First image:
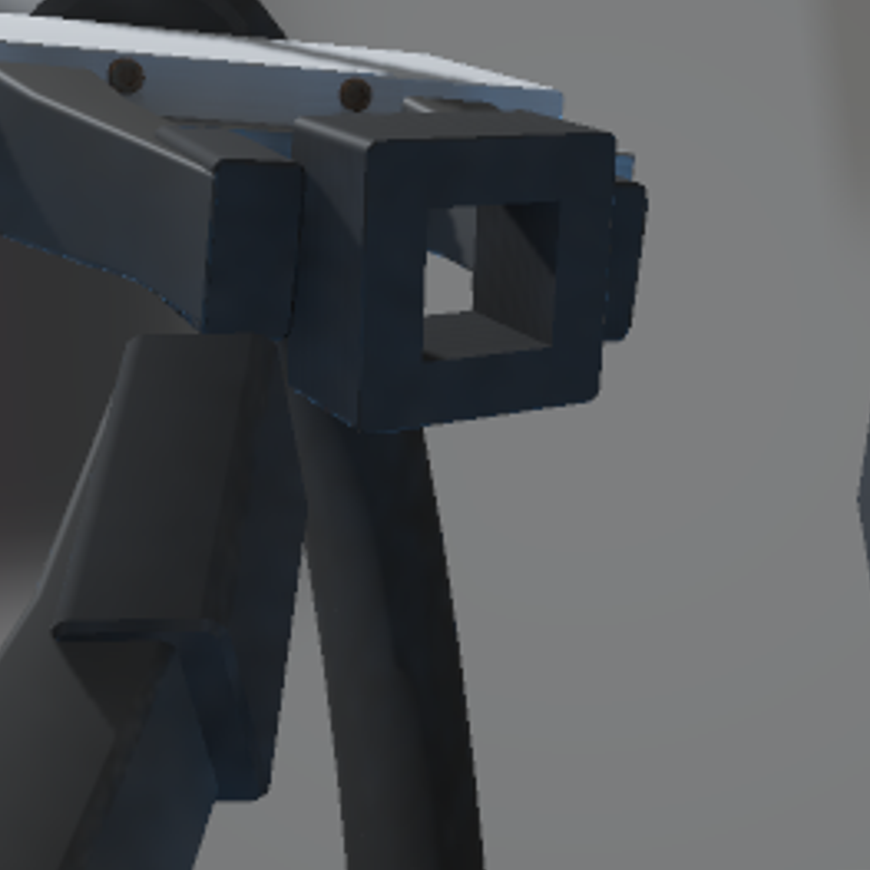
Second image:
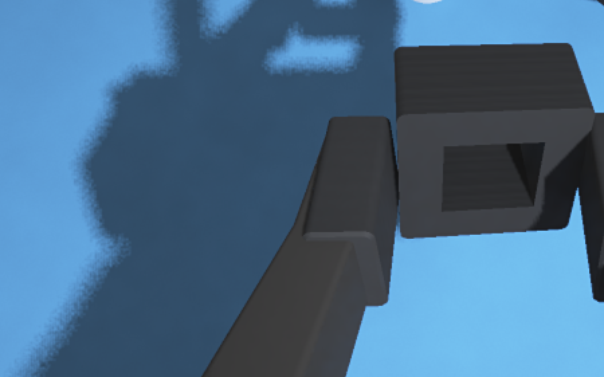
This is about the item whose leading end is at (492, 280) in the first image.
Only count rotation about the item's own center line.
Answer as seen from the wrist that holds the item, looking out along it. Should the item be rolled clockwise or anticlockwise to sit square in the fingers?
Anticlockwise
